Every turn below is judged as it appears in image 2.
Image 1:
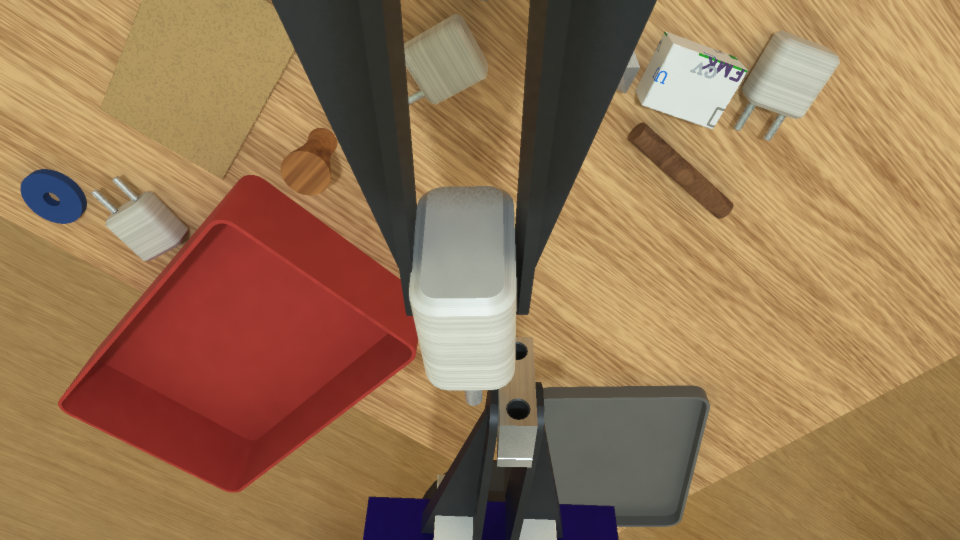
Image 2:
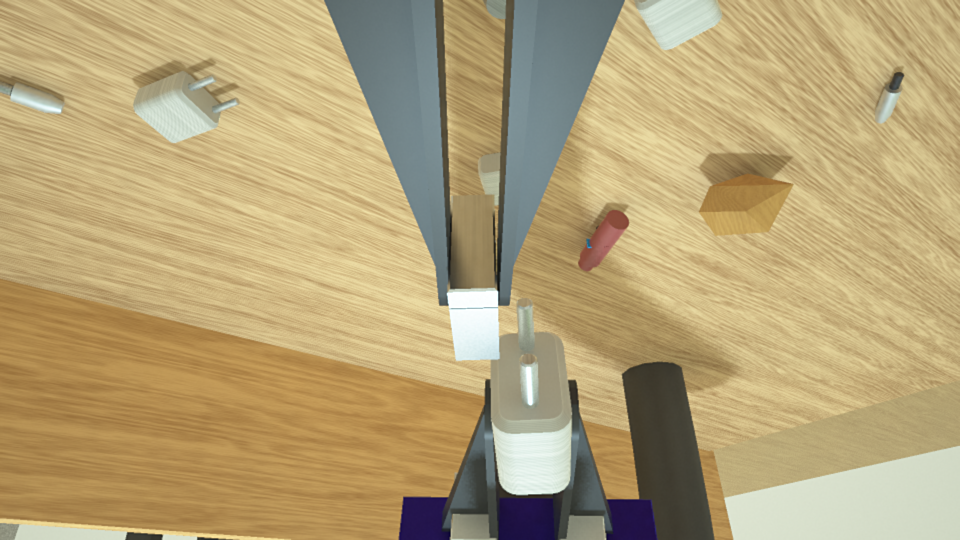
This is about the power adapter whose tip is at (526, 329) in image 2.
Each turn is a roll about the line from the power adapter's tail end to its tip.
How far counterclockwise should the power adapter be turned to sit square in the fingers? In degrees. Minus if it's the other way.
-1.6
